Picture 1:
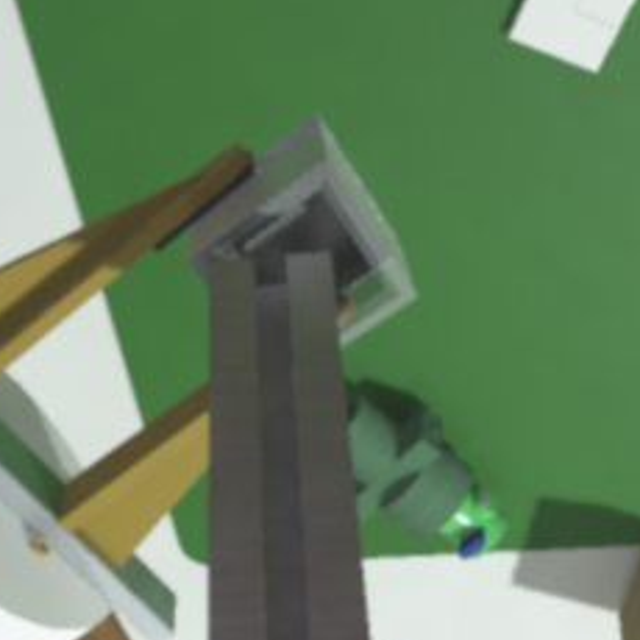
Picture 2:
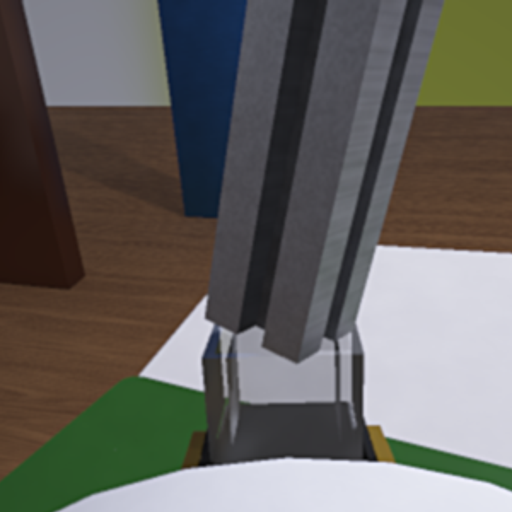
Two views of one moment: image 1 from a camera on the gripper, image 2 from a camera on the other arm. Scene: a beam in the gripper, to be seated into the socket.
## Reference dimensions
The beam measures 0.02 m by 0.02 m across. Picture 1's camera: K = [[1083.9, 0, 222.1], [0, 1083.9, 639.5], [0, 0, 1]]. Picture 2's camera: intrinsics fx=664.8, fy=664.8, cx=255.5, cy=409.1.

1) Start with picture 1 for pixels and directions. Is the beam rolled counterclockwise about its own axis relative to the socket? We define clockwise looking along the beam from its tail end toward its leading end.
no
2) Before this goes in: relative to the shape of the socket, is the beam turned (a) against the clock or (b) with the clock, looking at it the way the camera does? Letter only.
b
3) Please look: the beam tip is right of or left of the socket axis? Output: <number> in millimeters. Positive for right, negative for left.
-6
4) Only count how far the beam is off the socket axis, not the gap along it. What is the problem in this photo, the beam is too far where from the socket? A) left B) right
A
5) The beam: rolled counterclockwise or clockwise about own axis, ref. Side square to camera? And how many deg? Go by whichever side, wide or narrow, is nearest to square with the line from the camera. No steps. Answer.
counterclockwise, 0.3 deg
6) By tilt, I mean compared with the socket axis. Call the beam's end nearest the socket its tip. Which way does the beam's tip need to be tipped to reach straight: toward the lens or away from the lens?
Away from the lens, by 15.3°.
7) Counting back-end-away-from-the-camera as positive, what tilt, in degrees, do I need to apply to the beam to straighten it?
-15.3 degrees
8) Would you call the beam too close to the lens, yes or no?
No
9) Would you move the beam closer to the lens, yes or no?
Yes
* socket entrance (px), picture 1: (303,279)
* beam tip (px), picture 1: (272,306)
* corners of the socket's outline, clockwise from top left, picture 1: (218,266), (320,191), (386,292), (287,359)
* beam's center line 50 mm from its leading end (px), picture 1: (283,523)
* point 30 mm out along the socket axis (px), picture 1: (312,352)
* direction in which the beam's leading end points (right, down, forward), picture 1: [0.00, -0.81, 0.59]
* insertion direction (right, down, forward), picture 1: [0.01, -0.62, 0.78]
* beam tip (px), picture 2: (280,324)
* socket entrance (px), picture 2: (283,331)
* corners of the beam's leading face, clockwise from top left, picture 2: (204,319), (267,292), (353,330), (297,364)
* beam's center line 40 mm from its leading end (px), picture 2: (330,87)
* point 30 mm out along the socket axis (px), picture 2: (277,166)
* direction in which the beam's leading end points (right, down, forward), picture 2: [-0.16, 0.82, 0.54]
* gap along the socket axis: 3 mm
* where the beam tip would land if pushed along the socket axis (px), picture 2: (281,341)
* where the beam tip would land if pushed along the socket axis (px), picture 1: (272,299)
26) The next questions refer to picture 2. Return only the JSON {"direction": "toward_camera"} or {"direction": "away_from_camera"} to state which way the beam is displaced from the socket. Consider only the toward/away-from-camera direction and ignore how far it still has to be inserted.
{"direction": "toward_camera"}
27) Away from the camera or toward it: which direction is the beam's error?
Toward the camera.
